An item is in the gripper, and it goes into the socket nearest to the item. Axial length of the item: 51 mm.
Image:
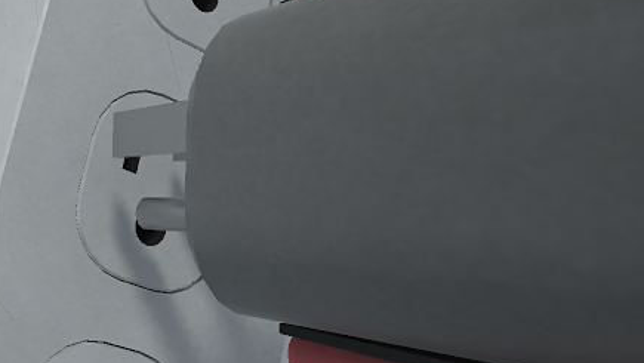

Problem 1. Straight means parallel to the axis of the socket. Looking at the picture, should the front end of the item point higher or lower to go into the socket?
lower
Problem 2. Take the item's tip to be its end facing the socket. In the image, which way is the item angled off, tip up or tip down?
Tip up
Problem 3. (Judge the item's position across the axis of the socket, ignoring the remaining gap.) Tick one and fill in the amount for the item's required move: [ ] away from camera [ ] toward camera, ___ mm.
Away from camera, 7 mm
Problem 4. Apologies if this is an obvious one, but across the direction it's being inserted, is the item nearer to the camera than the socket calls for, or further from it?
nearer
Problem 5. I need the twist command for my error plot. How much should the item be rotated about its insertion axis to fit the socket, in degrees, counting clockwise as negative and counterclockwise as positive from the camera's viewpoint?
-17°
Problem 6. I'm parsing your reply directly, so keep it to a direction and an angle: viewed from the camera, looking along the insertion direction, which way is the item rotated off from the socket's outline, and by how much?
counterclockwise 17°
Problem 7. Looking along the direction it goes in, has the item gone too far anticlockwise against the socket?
Yes
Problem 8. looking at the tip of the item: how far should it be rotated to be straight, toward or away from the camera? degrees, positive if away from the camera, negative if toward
+9°
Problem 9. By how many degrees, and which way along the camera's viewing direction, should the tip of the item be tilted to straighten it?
9° away from the camera
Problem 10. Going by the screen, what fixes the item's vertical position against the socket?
Bring it lower
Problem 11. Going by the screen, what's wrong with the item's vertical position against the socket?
It's high
